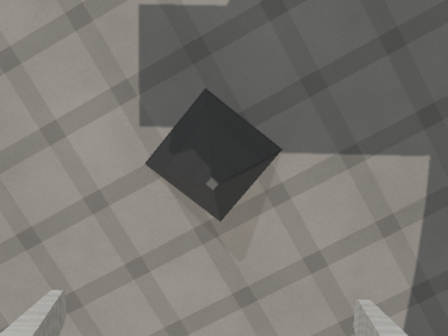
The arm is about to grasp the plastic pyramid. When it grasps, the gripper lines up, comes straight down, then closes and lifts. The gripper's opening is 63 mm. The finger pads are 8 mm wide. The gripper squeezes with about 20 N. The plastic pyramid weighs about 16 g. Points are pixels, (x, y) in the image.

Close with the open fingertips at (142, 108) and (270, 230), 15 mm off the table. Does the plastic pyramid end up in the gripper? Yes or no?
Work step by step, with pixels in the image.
Way in: clear.
The fingers overlap it by 20 mm from their tips.
Width at the pads: 22 mm
Once gripped, the pads press on it about 25° from head-on.
Weight: about 16 g
Center of mass: (212, 163), 2 mm horizontally from the middle of where it's gripped
The pads can hold that.
Answer: Yes
